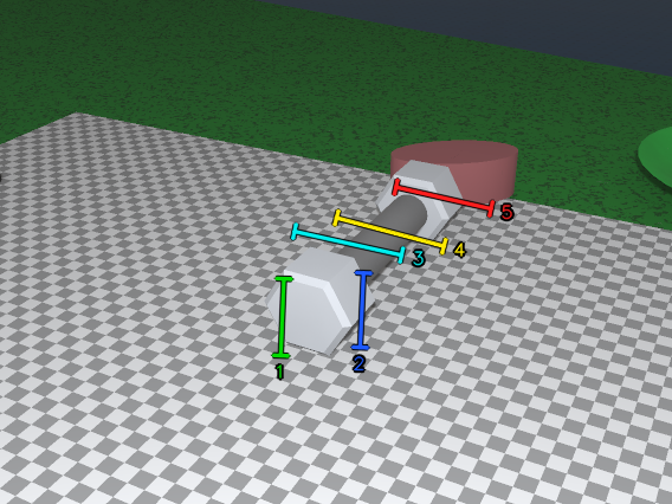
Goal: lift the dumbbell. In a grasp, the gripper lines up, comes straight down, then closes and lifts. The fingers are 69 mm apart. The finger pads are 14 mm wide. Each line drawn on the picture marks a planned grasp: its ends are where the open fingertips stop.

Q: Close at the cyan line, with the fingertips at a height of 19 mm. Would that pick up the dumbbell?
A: Yes.
